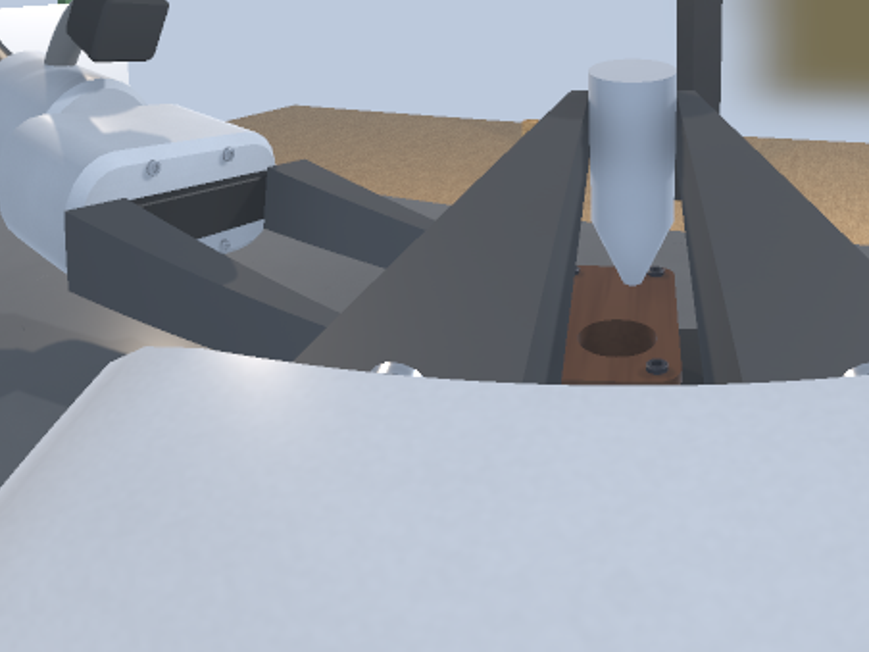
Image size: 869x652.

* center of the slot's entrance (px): [617, 337]
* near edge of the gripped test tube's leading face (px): [632, 285]
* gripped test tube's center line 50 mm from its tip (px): [632, 77]
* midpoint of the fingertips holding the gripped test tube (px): [632, 117]
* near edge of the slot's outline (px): [616, 357]

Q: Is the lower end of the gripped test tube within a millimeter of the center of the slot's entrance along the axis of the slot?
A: no
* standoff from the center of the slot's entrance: 15 mm
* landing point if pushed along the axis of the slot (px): [632, 334]
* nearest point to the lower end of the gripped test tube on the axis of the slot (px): [617, 282]

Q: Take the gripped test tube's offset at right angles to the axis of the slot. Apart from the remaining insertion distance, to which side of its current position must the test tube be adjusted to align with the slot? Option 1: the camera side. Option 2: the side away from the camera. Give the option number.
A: 1

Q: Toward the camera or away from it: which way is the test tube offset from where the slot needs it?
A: Away

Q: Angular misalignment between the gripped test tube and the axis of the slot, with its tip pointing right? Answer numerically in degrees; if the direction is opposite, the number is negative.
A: 0

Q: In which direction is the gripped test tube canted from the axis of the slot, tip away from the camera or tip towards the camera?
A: away

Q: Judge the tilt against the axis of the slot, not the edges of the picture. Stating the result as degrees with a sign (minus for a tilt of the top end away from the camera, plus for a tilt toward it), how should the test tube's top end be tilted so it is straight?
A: -9°

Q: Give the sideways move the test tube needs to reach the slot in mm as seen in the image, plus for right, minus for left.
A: -4 mm

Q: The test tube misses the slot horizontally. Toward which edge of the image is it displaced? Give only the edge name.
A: right
